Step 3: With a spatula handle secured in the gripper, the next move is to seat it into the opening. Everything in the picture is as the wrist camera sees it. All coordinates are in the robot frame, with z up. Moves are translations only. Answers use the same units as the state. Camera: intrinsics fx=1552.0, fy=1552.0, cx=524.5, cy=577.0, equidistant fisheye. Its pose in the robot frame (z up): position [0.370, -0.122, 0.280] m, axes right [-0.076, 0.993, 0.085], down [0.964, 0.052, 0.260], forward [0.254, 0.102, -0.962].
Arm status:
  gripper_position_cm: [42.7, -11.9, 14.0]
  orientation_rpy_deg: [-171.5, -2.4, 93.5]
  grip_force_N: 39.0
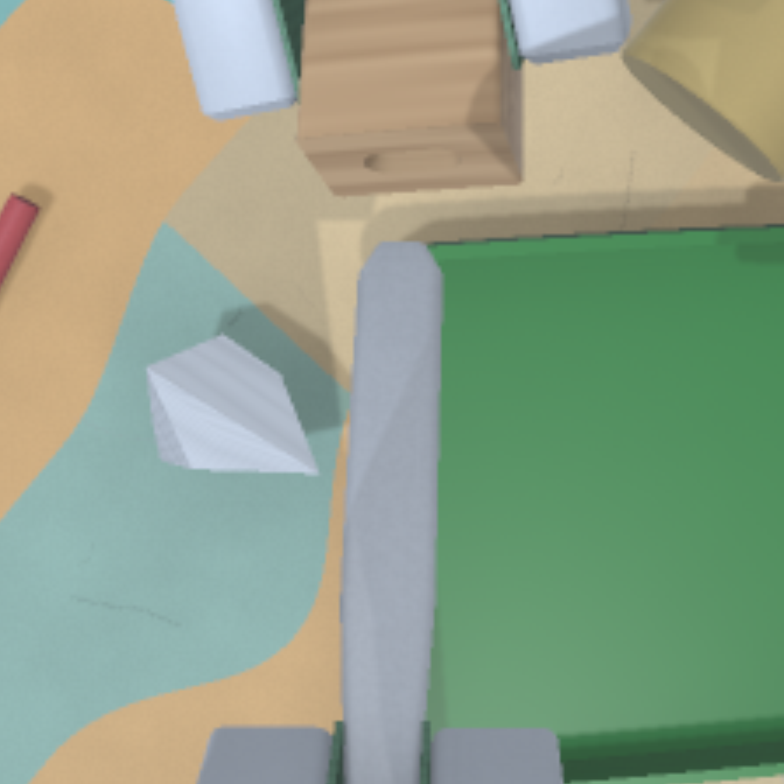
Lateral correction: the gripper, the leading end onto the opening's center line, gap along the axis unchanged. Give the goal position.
[42.7, -11.8, 14.1]
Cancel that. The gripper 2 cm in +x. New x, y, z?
[44.7, -11.9, 14.0]
